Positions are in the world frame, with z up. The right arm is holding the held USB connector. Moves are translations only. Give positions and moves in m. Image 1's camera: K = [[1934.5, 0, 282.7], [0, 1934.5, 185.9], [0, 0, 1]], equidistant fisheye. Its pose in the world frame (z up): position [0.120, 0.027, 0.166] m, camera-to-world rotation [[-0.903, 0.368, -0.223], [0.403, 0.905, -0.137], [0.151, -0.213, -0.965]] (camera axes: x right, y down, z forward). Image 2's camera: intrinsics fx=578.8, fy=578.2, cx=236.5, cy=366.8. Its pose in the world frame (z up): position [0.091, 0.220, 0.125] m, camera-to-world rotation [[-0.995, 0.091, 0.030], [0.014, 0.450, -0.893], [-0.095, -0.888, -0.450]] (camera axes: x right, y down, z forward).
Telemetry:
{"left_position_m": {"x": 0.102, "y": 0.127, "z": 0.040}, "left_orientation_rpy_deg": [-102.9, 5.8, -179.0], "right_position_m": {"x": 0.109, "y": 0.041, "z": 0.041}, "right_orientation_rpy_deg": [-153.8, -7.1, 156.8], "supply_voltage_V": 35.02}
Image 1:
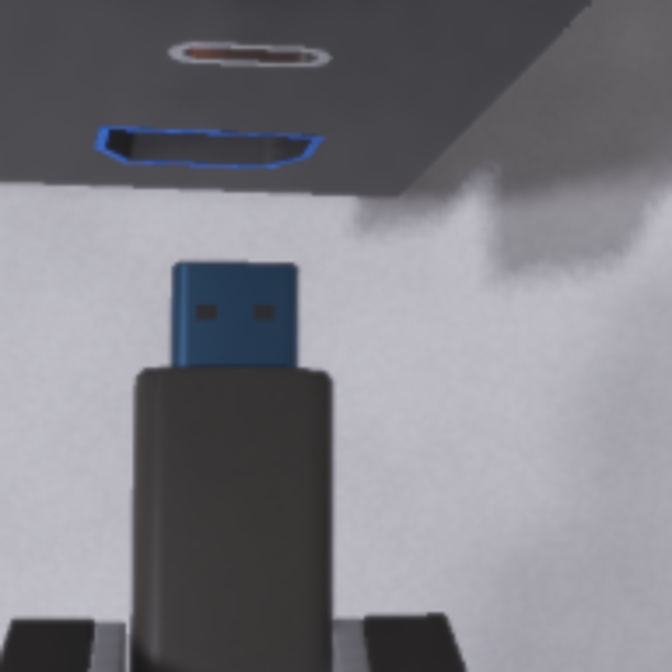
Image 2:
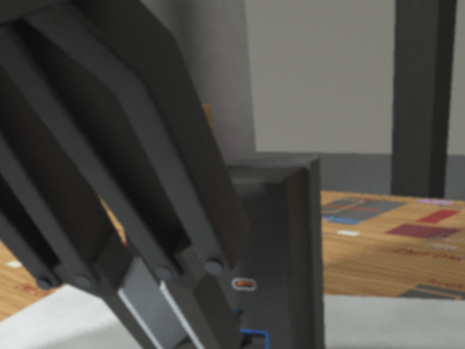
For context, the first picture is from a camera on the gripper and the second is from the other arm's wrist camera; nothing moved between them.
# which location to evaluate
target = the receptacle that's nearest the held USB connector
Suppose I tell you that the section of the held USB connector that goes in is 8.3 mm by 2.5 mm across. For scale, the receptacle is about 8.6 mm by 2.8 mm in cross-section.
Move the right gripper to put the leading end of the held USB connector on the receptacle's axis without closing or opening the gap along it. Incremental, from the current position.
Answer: {"x": 0.000, "y": 0.000, "z": 0.007}
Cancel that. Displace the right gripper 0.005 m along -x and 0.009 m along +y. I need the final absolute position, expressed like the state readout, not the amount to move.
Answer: {"x": 0.104, "y": 0.050, "z": 0.041}
